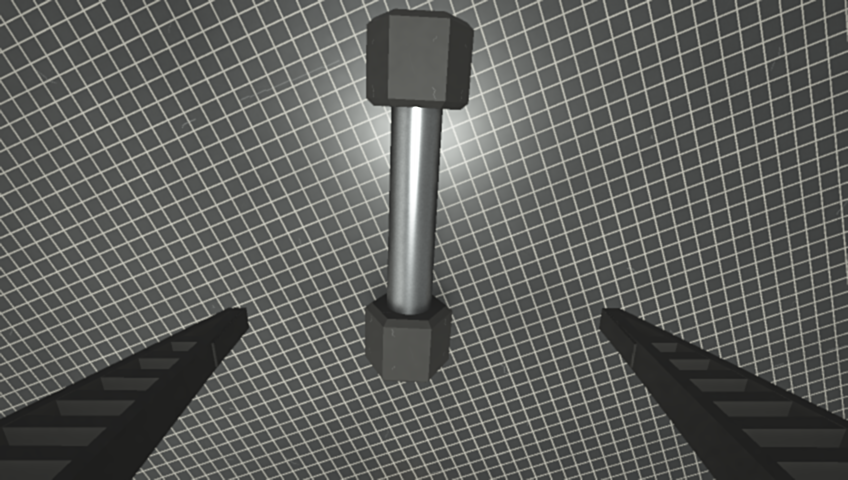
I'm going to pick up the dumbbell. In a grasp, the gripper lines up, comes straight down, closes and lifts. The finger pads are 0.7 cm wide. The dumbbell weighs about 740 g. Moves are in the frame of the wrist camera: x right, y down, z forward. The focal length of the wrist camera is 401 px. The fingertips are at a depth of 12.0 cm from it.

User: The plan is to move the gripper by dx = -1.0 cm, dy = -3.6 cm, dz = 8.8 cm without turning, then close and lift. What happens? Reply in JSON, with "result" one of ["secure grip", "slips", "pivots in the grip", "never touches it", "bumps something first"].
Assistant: {"result": "secure grip"}

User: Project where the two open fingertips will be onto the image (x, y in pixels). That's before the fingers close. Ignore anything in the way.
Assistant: [303, 215] and [506, 215]
